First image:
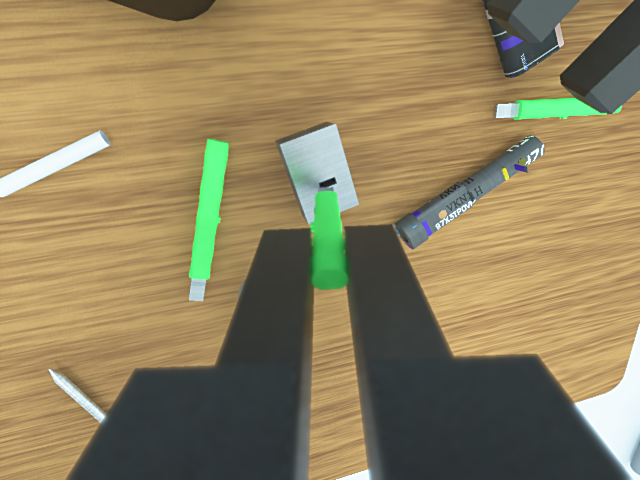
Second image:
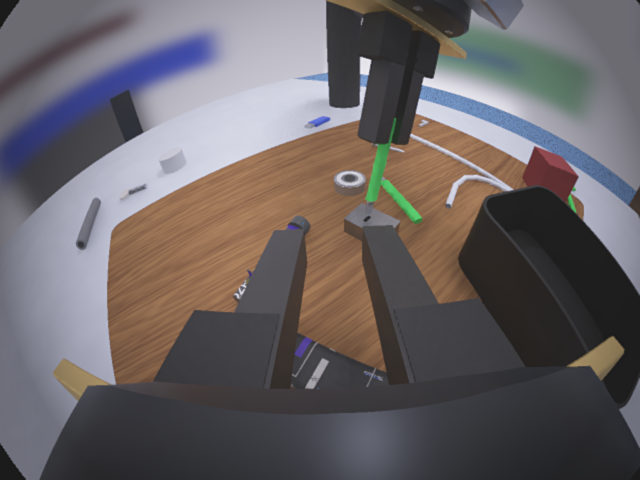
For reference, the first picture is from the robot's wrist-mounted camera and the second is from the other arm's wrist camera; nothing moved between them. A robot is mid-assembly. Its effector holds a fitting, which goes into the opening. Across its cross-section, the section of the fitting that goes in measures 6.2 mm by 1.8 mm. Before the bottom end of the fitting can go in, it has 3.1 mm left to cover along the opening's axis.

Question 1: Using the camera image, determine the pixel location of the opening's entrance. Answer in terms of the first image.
(327, 183)

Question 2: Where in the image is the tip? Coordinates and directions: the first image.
(325, 189)

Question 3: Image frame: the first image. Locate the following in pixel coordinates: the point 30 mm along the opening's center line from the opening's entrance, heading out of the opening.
(351, 201)

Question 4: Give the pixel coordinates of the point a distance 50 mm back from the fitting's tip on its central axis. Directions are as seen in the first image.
(328, 239)

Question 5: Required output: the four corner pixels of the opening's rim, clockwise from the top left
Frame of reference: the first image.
(319, 183), (334, 177), (336, 183), (321, 189)

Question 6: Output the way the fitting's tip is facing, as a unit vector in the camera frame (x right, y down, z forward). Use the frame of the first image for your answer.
[0.00, -0.41, 0.91]

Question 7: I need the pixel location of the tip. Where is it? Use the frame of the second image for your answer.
(367, 213)

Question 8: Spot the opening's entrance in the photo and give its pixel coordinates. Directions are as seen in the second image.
(367, 218)

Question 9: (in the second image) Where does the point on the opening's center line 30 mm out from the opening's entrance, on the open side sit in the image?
(369, 185)

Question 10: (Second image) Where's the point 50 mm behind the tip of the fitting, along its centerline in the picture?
(383, 149)

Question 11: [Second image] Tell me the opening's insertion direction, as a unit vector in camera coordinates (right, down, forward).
[0.05, 0.70, 0.72]

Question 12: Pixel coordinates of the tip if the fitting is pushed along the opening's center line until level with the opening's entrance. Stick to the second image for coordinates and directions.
(367, 216)

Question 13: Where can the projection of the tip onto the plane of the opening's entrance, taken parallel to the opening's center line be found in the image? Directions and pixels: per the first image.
(324, 187)

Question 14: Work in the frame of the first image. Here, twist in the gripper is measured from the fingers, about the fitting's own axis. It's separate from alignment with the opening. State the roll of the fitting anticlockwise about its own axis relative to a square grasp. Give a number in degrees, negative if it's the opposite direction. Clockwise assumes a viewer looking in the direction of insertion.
0

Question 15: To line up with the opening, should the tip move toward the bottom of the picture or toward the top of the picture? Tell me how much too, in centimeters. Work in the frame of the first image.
Up, 0.18 cm

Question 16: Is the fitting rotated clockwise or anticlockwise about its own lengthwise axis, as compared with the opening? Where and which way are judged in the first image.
Clockwise

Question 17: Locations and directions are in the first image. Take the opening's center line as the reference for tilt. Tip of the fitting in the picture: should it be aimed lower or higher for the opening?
lower

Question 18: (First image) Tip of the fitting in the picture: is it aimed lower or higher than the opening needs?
higher

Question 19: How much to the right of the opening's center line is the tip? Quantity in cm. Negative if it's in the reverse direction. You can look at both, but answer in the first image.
-0.17

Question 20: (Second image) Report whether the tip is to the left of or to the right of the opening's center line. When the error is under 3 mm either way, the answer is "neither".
neither
